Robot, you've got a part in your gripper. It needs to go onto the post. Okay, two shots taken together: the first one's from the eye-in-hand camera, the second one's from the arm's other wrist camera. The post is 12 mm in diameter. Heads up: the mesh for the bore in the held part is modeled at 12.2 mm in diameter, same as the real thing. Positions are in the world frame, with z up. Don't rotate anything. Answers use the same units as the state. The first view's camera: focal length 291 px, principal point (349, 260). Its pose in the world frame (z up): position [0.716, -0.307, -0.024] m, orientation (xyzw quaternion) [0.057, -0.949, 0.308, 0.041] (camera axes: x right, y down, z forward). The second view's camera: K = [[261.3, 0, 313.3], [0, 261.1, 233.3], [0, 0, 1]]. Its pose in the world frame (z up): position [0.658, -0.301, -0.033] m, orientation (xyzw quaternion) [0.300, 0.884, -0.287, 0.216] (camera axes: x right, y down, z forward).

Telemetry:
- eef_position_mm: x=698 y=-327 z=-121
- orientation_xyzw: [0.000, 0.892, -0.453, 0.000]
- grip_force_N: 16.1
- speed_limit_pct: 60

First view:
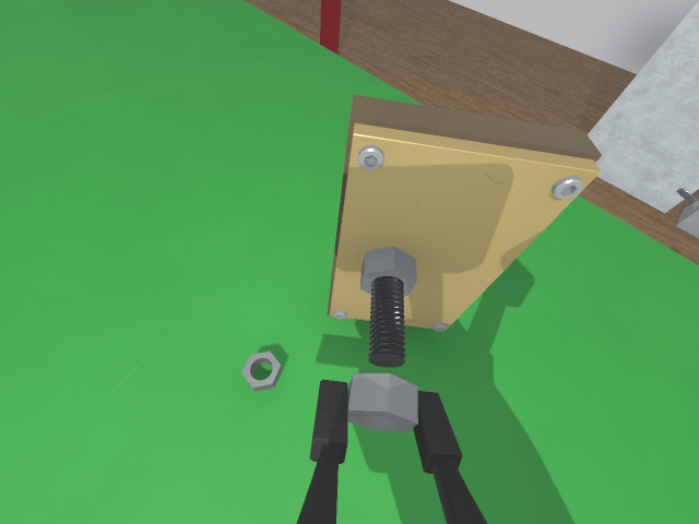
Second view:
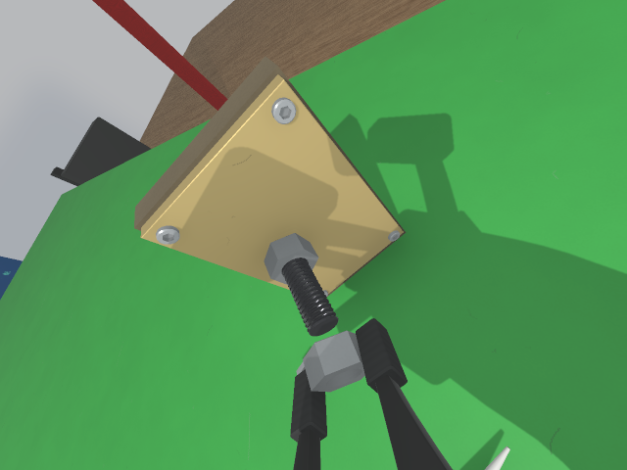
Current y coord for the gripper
-327
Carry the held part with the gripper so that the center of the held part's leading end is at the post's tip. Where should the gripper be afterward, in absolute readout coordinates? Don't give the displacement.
x=697 y=-334 z=-119
